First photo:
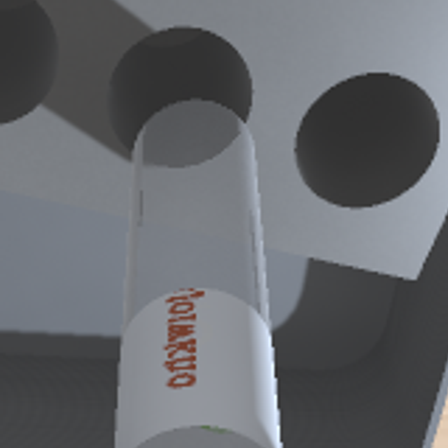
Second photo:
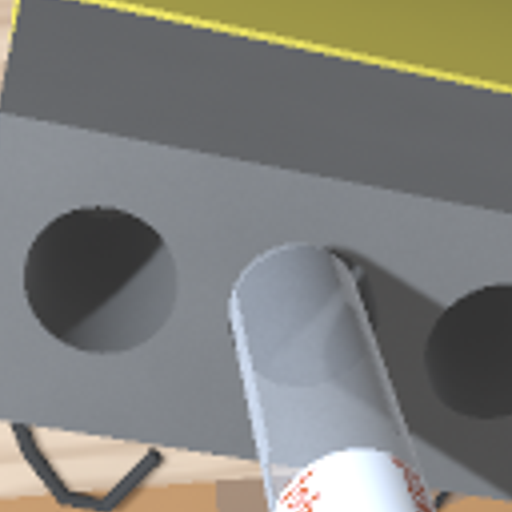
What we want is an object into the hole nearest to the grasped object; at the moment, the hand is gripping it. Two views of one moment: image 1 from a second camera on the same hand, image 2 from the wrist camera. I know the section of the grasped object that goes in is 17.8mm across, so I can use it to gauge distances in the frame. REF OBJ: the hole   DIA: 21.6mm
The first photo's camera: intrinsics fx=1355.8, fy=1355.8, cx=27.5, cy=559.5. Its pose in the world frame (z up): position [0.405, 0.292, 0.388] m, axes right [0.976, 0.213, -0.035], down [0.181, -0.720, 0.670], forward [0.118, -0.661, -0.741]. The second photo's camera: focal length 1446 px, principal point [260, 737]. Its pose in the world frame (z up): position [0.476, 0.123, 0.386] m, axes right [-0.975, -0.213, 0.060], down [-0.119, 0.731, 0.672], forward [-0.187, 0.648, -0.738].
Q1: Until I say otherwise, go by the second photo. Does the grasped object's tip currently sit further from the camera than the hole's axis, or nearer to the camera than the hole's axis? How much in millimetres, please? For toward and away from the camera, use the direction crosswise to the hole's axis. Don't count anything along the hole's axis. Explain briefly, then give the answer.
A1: The second photo: tip at [293, 303], hole at [304, 319]
The first photo: tip at [193, 155], hole at [179, 99]
Let g be the gap along the axis, d the offset away from the second photo's camera, and s the offset to the right in the second photo
s ≈ -1.1 mm
In the second photo it looks -2.3 mm out along the axis: 0.45 g + 0.89 d + 0.01 s = -2.3
In the first photo it looks 8.0 mm out along the axis: 0.4 g - 0.92 d = 8.0
Solving: g = 6.5 mm, d = -5.9 mm
Answer: 5.9 mm nearer

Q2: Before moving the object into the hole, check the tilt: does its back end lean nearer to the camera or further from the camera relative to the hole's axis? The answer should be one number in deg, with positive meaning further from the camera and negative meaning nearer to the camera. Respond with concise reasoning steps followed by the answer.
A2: If it were straight, the object would be seen about 26° from end-on
It's seen about 27° from end-on
Its back end leans 27 - 26 = 1° further from the camera, so its tip points nearer to the camera
Answer: 1

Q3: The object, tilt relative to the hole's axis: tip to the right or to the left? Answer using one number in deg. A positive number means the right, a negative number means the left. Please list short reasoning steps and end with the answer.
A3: Tip at [293, 303]
30 mm back along its center line: [324, 414]
If it were straight, that would be at [311, 415]
The difference has a component of 12.0 px to the right
At about 8.18 px/mm, that's 12.0 / 8.18 = 1.5 mm
Its back end leans asin(1.5 / 30) = 3° that way, so its tip points to the left
Answer: -3
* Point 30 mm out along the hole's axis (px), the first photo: [190, 194]
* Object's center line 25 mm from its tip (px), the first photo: [194, 238]
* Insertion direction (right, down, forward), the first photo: [0.03, -0.67, 0.74]
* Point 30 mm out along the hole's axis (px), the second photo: [323, 427]
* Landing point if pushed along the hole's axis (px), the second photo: [289, 282]
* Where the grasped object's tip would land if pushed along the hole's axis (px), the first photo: [190, 135]

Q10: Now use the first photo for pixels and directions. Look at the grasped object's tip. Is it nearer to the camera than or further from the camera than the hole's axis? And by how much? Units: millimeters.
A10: 5.9 mm further

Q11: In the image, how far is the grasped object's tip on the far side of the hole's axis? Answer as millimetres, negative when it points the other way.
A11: 5.9
